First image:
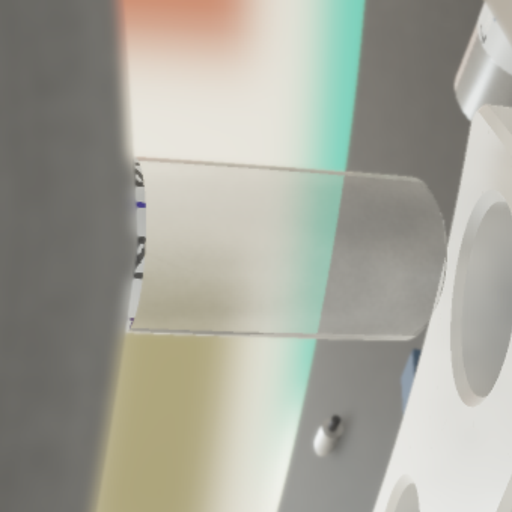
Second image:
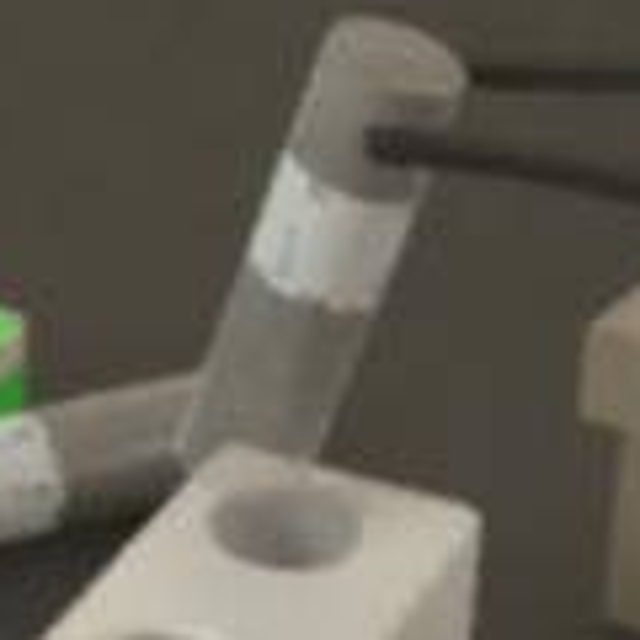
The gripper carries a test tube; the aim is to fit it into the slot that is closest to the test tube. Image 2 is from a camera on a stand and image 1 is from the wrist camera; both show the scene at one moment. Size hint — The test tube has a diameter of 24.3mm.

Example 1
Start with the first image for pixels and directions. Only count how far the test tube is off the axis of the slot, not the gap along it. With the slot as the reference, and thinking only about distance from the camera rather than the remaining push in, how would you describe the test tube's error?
Further from the camera than the target

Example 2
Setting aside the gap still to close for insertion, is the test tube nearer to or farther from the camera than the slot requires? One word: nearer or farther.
farther

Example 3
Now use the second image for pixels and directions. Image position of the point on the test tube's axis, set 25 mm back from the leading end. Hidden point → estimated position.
(281, 358)

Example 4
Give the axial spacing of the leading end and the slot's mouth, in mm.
9 mm

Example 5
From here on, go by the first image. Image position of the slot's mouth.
(480, 298)

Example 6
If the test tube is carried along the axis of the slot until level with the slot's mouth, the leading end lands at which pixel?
(466, 264)

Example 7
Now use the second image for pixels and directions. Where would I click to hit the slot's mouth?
(288, 525)

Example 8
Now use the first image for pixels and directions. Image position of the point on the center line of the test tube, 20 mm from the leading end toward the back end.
(290, 252)

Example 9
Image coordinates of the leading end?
(410, 258)

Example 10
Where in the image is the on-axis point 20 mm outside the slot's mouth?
(348, 284)

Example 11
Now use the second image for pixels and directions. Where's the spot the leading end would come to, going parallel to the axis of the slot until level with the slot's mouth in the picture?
(237, 511)

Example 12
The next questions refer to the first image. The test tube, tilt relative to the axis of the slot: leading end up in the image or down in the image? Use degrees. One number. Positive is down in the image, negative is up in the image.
-3

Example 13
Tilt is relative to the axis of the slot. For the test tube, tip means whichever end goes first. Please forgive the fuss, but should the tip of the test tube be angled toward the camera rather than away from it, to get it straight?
Yes

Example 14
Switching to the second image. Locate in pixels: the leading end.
(238, 469)

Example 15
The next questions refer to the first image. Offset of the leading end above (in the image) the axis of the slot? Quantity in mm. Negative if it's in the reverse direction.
5

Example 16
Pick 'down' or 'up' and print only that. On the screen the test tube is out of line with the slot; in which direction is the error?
up
